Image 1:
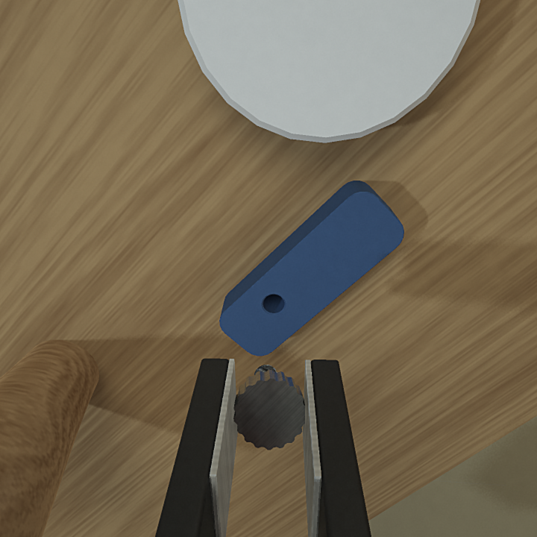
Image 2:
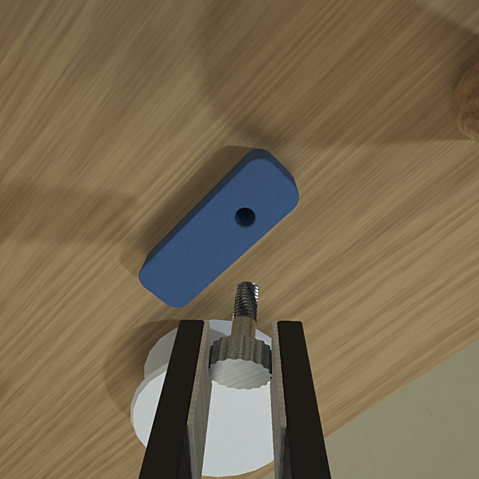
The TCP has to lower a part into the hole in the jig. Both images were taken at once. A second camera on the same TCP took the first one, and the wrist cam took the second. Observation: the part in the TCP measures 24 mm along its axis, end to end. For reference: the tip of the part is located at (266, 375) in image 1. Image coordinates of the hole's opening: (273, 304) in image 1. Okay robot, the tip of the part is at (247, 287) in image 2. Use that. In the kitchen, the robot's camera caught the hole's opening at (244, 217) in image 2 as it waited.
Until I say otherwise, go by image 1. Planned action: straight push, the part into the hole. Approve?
No. Swing the part's back end 3.0° to the left and 20.1° away from the viewer, pivoting on its leading end. Move the part 1.4 mm to the right and 2.7 mm away from the viewer. Then push it straight in.
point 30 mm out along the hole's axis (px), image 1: (272, 357)
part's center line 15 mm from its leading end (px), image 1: (268, 397)
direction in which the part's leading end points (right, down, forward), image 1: [-0.05, -0.09, 0.99]
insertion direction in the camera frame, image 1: [0.02, -0.42, 0.91]
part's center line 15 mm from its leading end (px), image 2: (242, 337)
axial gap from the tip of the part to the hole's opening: 41.7 mm
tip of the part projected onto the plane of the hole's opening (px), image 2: (248, 225)
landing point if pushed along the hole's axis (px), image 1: (269, 297)
